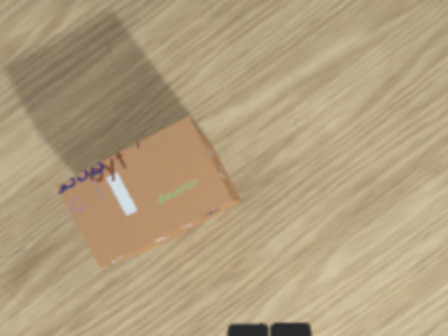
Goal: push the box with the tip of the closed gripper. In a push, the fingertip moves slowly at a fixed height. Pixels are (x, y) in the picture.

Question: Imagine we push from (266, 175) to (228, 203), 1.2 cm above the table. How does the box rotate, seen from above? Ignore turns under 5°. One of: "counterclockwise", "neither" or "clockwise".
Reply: clockwise
